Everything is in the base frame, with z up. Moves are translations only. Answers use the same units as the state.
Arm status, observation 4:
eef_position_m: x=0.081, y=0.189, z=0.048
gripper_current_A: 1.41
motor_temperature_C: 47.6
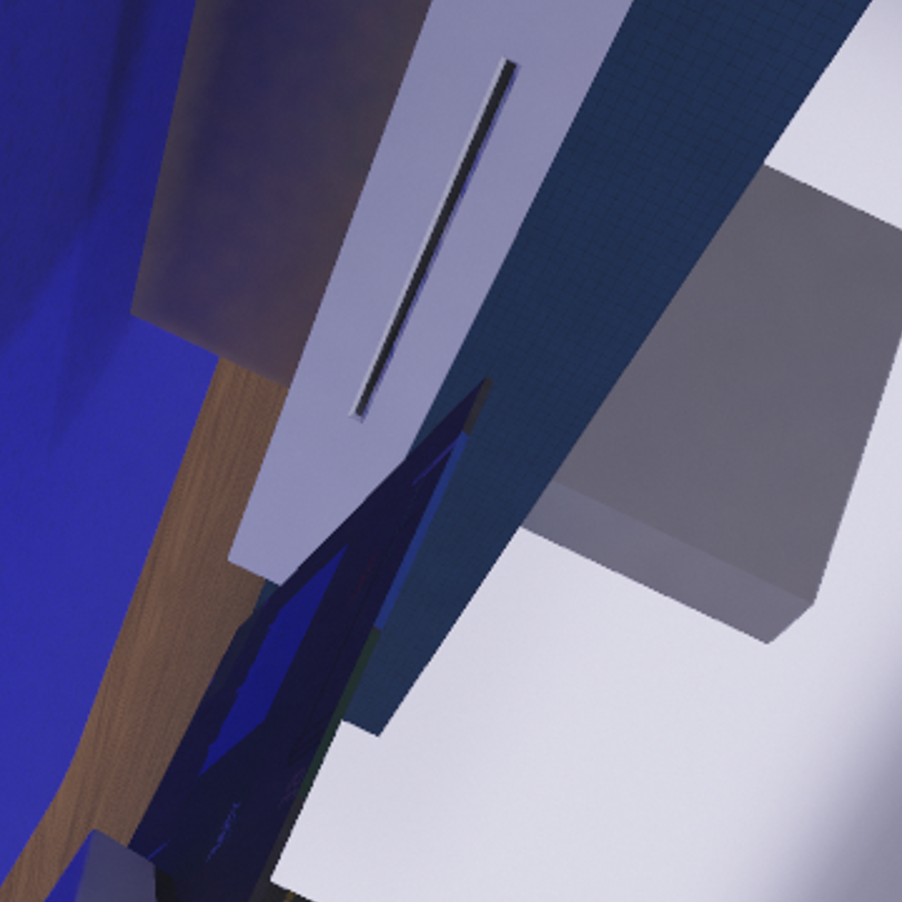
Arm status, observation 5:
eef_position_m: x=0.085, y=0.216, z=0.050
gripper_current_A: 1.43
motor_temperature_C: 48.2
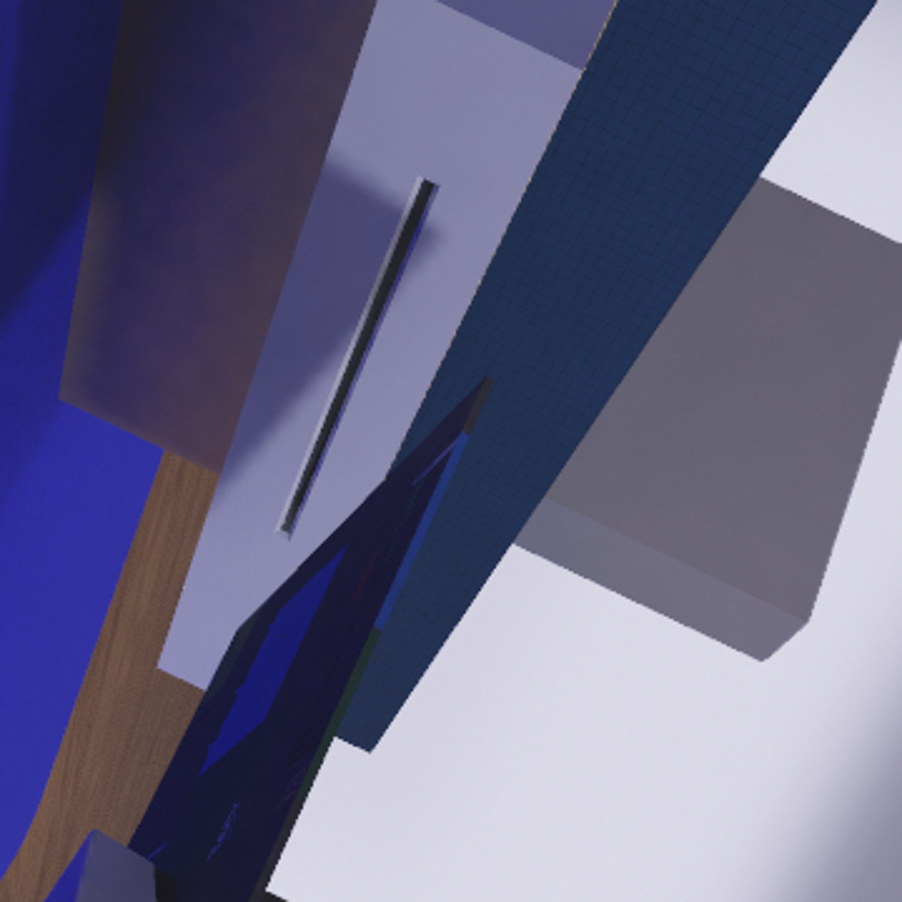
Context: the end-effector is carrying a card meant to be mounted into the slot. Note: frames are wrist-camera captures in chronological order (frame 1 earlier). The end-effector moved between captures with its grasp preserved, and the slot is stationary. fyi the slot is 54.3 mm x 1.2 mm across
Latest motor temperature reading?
48.2 C
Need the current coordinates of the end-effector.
x=0.085, y=0.216, z=0.050
